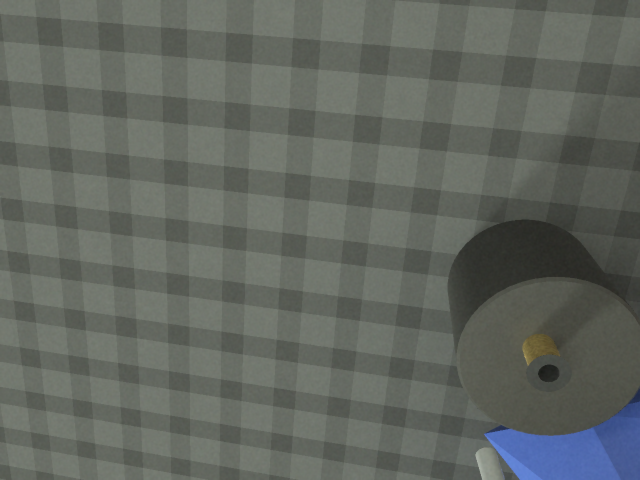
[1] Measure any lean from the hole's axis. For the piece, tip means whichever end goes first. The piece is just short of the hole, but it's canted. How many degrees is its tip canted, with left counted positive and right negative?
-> +5°
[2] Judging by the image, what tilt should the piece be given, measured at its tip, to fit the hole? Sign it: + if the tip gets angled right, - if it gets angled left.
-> 5°
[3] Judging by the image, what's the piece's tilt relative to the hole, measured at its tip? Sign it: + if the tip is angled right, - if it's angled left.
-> -5°
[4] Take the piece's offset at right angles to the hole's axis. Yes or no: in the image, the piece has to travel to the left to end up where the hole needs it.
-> No
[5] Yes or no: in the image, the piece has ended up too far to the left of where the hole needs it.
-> Yes
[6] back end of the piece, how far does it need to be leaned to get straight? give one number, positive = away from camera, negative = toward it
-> -13°
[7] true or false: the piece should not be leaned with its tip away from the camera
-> false
